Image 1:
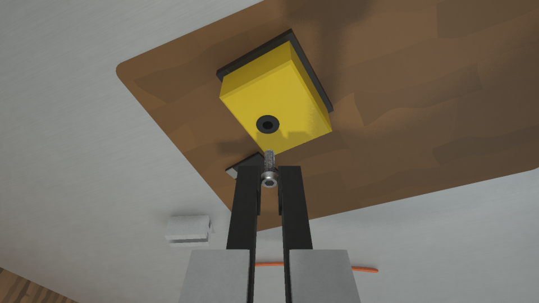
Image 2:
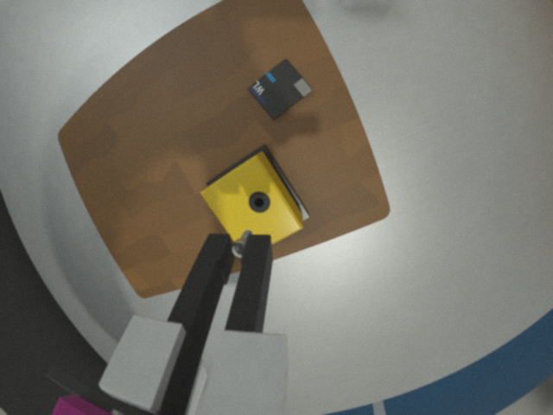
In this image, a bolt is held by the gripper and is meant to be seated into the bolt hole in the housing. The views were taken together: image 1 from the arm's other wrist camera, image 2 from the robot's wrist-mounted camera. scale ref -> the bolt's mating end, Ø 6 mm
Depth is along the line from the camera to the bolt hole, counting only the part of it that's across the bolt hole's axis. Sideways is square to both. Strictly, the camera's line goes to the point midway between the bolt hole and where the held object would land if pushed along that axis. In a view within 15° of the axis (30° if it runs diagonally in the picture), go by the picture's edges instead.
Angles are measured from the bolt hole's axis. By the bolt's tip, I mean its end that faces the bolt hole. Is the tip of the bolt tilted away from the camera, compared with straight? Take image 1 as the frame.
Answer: No

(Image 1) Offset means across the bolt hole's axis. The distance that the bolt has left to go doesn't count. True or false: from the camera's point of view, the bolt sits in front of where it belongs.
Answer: True

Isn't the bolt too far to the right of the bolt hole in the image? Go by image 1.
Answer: Yes
